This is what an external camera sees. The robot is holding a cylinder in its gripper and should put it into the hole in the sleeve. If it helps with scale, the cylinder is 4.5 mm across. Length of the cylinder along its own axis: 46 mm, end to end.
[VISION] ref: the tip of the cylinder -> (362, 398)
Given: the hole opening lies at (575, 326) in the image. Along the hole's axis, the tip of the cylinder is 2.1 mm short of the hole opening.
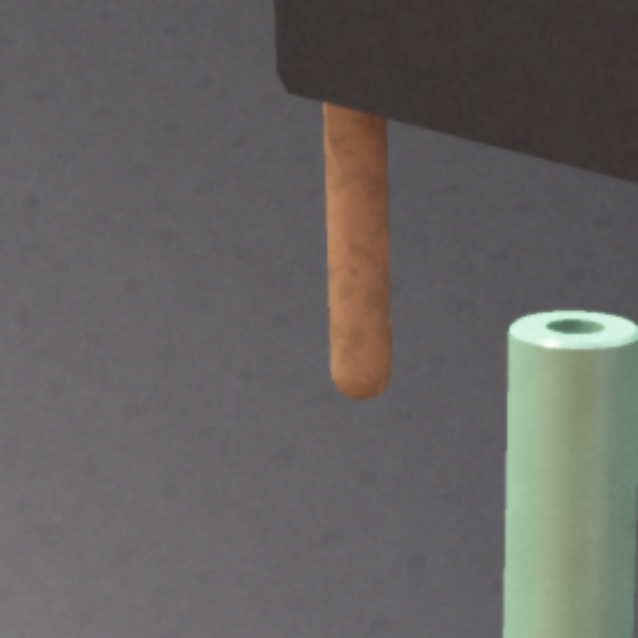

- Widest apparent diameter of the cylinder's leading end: 28 px
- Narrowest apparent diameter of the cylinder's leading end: 7 px
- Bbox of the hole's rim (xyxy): [545, 319, 605, 334]
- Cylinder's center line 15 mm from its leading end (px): (357, 196)
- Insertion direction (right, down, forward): [0.00, 0.98, 0.22]
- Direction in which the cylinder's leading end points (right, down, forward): [0.03, 0.98, 0.20]
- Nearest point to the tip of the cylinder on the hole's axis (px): (575, 302)
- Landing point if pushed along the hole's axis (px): (362, 426)

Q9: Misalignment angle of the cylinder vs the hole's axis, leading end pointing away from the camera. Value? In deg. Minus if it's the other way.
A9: -1

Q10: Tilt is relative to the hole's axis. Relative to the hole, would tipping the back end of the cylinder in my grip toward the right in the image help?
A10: Yes

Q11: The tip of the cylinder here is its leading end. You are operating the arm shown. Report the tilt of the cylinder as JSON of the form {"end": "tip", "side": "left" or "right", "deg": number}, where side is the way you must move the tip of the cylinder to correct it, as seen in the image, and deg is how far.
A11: {"end": "tip", "side": "left", "deg": 2}

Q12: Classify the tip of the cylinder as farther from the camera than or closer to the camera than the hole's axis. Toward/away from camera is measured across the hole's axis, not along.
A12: Closer

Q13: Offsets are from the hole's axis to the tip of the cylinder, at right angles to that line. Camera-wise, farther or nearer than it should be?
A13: Nearer
